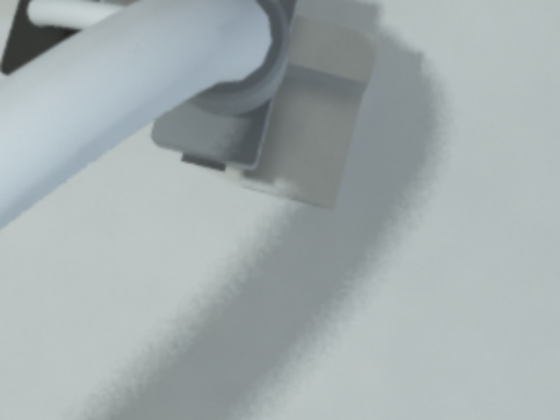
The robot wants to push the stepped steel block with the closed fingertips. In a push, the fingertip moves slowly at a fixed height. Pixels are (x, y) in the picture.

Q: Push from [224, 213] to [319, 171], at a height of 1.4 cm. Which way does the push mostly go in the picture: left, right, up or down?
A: right

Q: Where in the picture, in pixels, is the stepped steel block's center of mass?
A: [314, 89]

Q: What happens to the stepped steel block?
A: It slides, and turns counterclockwise by about 20° (seen from above).
